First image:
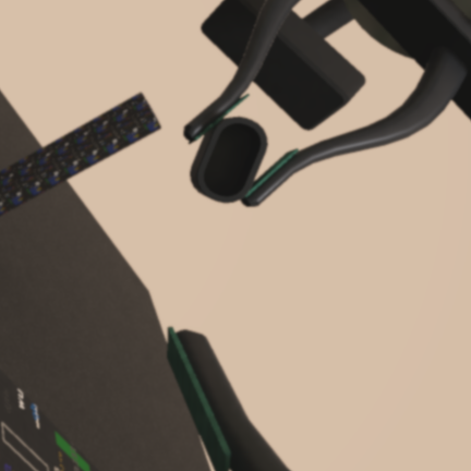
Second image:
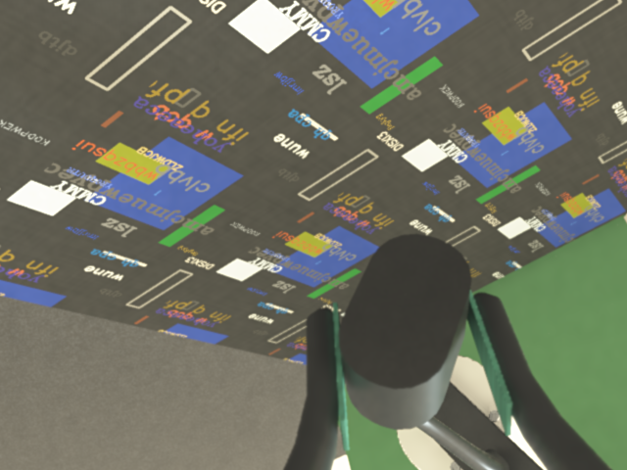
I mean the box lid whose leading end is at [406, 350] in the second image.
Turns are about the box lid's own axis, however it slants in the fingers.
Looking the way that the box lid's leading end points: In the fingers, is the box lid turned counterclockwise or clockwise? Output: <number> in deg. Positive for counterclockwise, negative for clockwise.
-29
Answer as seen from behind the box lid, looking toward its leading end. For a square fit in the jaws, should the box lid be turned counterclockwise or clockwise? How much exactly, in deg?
counterclockwise, 29 degrees
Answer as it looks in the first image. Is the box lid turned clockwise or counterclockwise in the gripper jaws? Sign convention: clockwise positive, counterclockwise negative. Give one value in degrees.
-29
